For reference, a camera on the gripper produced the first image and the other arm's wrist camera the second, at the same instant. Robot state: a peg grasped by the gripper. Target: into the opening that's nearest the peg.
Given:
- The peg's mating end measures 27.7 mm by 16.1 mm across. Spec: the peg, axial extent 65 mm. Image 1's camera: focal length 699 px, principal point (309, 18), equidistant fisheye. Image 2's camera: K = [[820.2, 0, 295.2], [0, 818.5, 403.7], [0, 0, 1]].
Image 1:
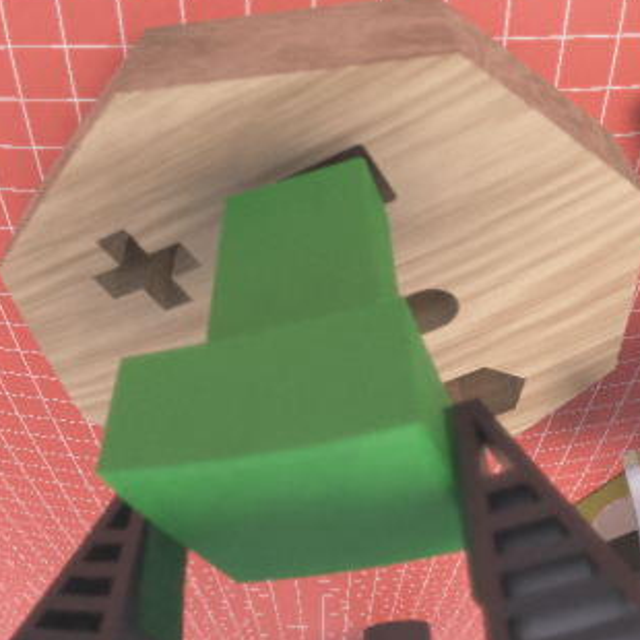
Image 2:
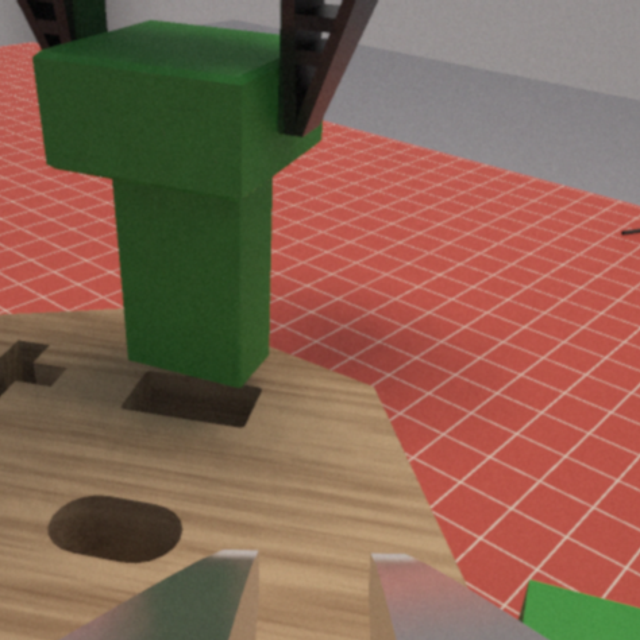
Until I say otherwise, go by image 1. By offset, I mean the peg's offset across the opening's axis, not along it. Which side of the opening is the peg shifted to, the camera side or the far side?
The camera side, 4.3 mm.
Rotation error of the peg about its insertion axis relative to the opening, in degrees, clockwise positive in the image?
+9
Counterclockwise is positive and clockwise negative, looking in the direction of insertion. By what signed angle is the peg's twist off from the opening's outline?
-9°
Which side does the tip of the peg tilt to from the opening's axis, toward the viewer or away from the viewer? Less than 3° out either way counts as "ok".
ok
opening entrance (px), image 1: (319, 199)
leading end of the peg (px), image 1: (307, 208)
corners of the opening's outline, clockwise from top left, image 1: (238, 198), (361, 142), (399, 198), (281, 249)
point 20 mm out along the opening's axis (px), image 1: (320, 268)
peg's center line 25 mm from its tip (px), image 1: (307, 305)
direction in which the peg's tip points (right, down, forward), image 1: [-0.01, -0.42, 0.91]
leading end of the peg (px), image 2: (199, 356)
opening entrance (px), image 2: (193, 397)
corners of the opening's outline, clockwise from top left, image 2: (146, 370), (263, 387), (244, 428), (119, 408)
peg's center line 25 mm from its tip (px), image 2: (195, 252)
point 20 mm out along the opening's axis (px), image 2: (190, 318)
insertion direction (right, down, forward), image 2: [-0.04, 0.83, 0.56]
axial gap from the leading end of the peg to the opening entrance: 8.0 mm
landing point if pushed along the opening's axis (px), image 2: (200, 386)
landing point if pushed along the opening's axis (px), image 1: (307, 183)
